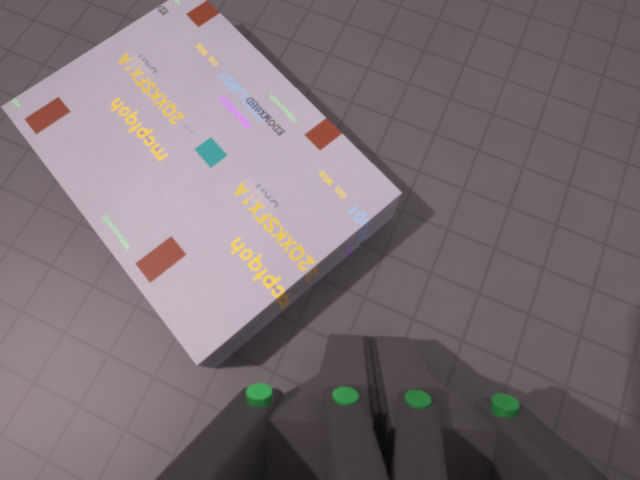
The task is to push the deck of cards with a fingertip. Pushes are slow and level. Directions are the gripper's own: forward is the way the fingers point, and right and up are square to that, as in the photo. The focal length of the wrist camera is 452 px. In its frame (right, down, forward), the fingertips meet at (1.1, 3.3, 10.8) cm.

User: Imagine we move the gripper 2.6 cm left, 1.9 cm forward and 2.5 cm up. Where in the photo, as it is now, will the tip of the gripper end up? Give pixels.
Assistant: (269, 246)

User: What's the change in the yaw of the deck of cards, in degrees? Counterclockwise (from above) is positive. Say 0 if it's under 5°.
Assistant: 0
